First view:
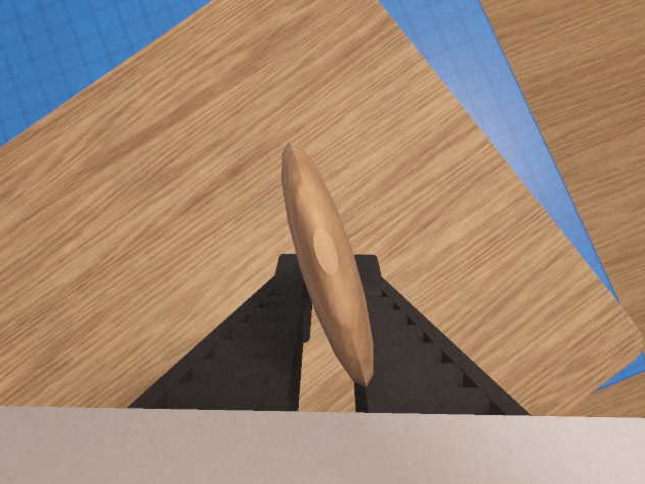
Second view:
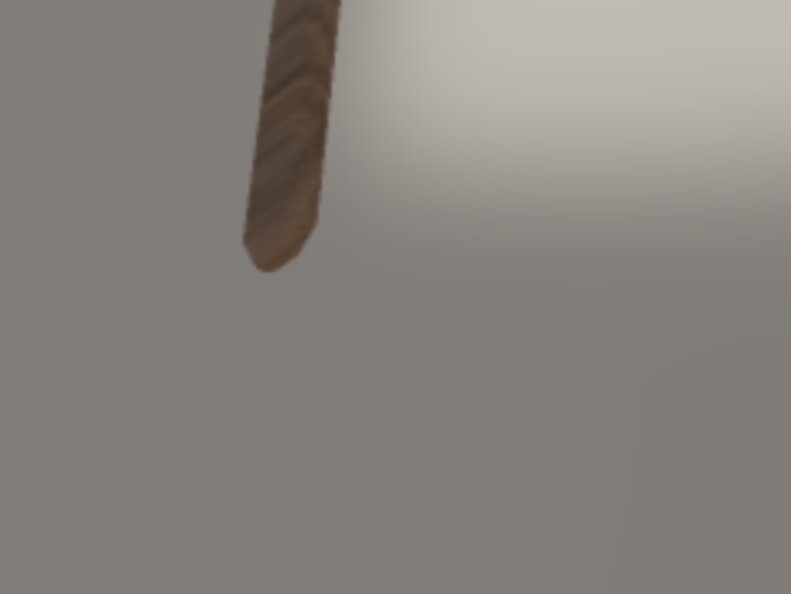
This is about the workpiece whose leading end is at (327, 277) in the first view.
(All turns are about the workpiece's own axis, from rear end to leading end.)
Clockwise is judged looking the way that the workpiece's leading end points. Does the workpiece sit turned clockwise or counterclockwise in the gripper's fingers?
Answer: Counterclockwise

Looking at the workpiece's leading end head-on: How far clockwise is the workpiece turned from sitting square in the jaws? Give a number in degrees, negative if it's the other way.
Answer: 18.0
